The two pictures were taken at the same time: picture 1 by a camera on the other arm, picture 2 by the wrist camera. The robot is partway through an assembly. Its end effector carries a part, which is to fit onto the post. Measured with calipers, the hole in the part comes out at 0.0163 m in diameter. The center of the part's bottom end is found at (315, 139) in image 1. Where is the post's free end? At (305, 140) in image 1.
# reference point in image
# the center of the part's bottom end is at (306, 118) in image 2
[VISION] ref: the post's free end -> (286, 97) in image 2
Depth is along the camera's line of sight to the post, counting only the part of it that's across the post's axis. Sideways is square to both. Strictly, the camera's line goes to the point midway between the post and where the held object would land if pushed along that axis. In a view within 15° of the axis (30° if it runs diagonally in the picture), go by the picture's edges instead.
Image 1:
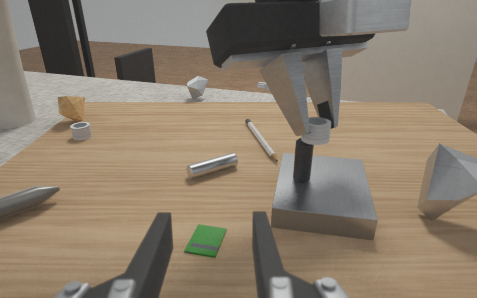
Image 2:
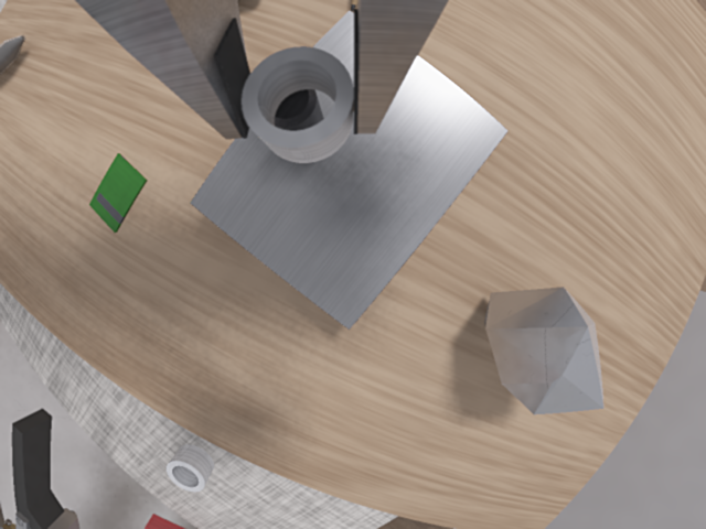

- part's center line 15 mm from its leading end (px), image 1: (316, 122)
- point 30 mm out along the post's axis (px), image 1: (308, 106)
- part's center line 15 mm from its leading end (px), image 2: (297, 96)
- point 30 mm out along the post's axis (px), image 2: (256, 46)
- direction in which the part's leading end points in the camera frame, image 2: [-0.01, -0.10, 1.00]
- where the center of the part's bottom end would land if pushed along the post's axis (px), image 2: (307, 120)
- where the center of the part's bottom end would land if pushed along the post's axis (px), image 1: (315, 141)

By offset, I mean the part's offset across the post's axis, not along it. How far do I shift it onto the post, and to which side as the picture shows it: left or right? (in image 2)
2 mm to the left

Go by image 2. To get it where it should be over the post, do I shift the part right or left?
left

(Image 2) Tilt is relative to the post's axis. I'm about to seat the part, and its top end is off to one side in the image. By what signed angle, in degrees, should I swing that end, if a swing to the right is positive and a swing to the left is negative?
-2°

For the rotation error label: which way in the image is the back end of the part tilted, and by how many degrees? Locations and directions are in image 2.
Right, 2°

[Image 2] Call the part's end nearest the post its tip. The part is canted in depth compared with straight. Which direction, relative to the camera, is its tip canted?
Toward the camera

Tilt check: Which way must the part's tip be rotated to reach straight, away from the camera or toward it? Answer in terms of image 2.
The tip must be rotated 2° away from the camera.

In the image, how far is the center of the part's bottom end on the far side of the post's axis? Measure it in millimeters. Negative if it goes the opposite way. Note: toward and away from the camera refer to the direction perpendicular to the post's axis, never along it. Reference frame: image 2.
-8

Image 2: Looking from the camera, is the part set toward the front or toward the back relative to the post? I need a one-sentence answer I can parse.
It is set toward the front.
